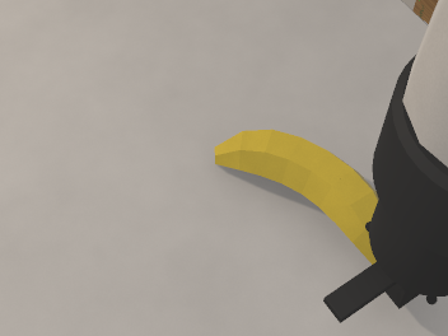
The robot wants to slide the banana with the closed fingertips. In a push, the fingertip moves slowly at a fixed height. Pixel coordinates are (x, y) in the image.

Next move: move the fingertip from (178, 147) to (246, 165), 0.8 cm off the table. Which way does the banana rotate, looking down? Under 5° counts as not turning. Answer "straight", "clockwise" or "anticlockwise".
straight
